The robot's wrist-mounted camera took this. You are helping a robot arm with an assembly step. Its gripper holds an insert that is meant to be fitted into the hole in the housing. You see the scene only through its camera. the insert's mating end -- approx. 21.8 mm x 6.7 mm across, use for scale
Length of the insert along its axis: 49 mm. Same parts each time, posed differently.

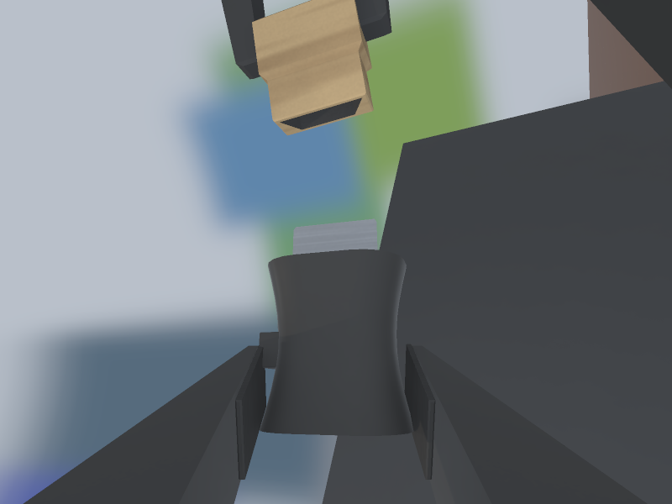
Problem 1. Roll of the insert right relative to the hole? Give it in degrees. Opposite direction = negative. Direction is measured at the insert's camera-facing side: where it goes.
1
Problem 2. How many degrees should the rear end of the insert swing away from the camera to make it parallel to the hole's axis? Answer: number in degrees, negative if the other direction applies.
7
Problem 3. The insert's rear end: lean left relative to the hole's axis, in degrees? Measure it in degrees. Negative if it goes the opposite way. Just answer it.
8
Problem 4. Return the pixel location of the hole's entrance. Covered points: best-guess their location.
[324, 116]

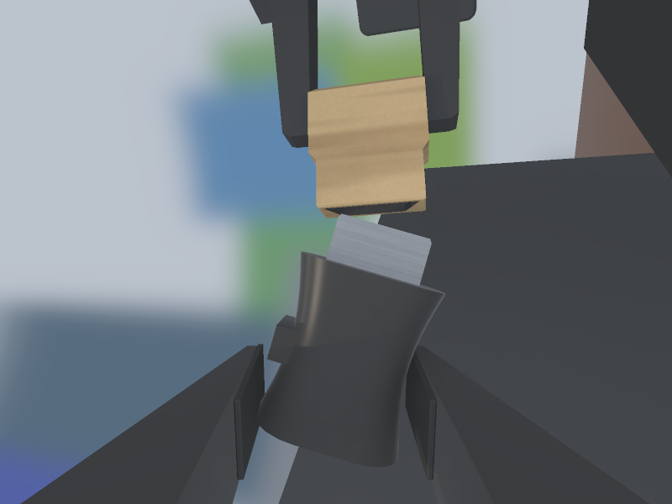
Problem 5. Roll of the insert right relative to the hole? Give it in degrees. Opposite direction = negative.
11
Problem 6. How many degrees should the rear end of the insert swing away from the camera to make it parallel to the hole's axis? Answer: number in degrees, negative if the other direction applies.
-11
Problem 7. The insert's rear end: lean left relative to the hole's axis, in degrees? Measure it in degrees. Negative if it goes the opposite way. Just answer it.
18
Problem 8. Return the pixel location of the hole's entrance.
[372, 209]

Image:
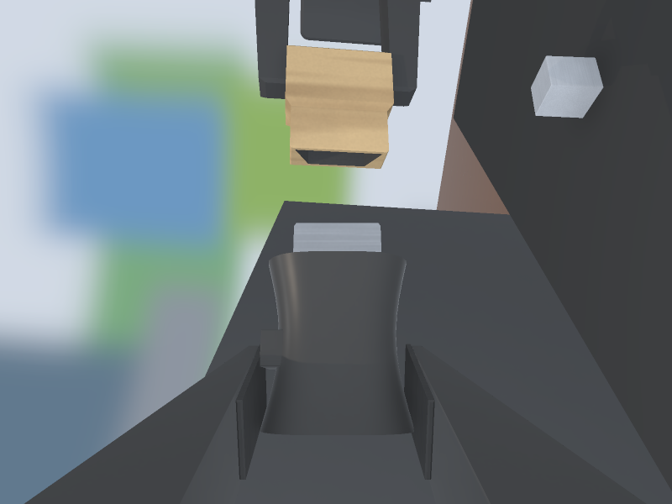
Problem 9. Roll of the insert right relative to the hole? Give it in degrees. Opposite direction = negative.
-6
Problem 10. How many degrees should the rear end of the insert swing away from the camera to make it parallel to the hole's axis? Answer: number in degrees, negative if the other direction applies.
1
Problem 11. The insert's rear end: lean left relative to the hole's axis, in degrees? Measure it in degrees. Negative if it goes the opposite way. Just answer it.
0
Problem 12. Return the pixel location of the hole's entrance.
[337, 158]

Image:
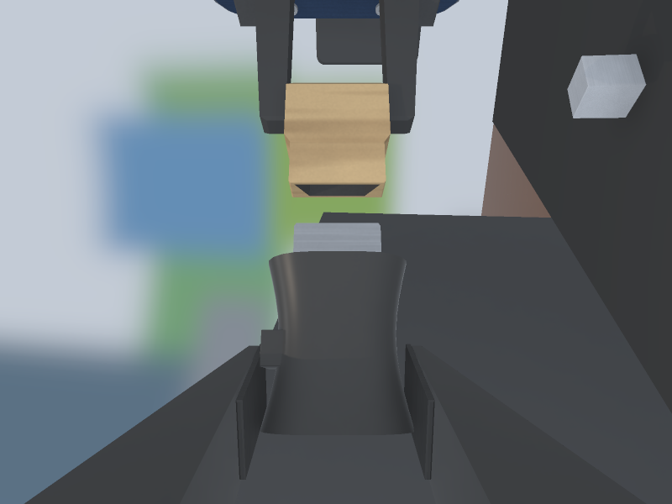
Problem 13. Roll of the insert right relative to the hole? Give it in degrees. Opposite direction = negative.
0
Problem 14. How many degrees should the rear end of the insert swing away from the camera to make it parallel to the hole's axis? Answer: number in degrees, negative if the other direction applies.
0
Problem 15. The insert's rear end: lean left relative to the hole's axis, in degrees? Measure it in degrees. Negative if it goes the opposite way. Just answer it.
0
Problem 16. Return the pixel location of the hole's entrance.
[337, 190]

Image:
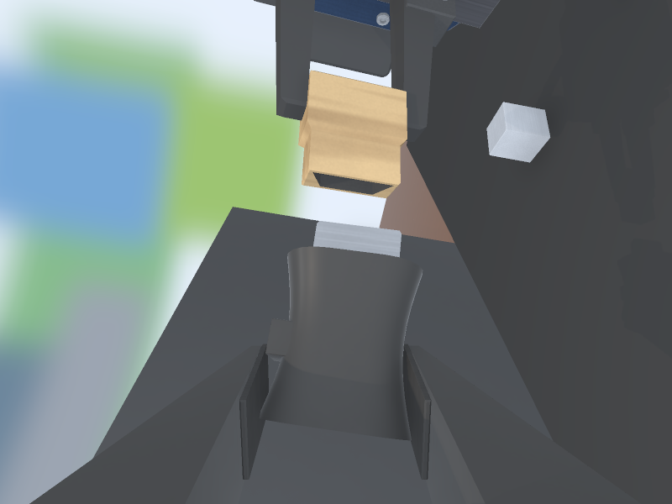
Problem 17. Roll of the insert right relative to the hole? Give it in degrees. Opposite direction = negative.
-15
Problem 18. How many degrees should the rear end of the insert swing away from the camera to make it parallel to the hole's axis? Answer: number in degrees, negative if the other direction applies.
2
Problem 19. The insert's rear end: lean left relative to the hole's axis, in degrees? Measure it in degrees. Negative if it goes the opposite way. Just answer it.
5
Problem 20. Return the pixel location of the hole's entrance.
[350, 185]

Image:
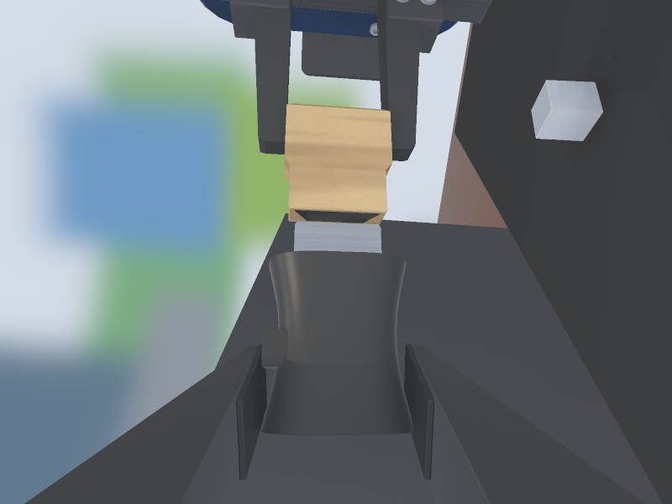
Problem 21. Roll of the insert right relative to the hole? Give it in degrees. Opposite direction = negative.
0
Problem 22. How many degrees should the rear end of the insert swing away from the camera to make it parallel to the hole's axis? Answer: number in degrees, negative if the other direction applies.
0
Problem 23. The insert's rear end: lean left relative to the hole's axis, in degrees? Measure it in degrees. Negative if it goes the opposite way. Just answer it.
0
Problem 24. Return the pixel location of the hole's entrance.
[336, 217]

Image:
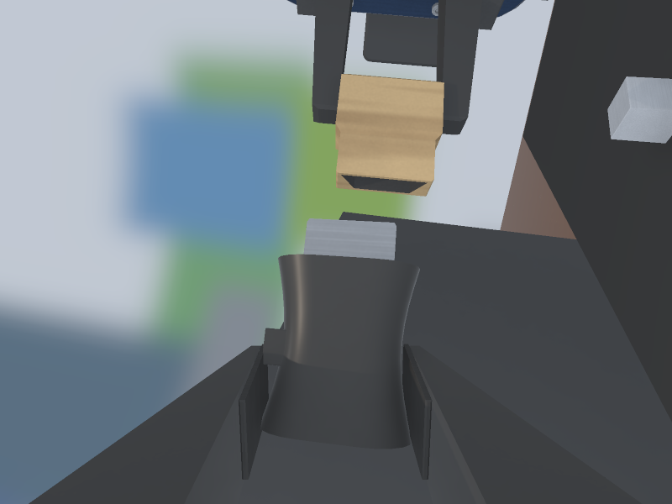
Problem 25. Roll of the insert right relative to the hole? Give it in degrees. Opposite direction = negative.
-7
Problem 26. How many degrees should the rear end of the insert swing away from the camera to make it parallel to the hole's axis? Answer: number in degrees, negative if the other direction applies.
-7
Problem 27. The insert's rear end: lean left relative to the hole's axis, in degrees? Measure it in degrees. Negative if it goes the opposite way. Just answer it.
-1
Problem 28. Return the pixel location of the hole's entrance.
[382, 184]

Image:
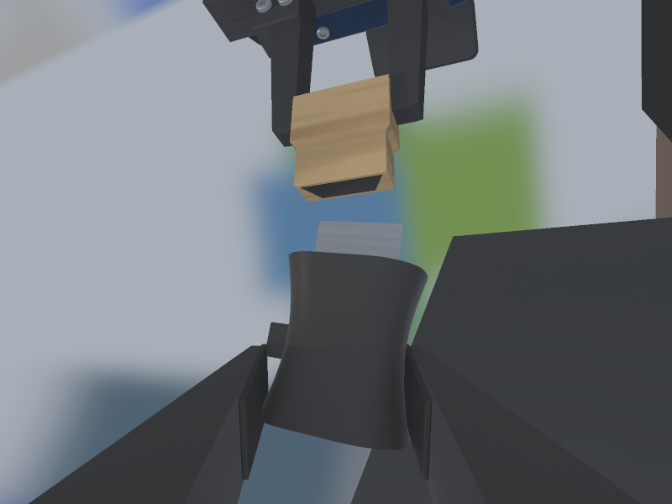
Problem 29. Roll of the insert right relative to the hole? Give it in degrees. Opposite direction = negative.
0
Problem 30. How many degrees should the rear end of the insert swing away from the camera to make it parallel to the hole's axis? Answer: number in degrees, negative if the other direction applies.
-8
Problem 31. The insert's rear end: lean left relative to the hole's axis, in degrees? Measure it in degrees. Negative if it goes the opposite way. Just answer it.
8
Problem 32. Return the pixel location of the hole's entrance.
[344, 188]
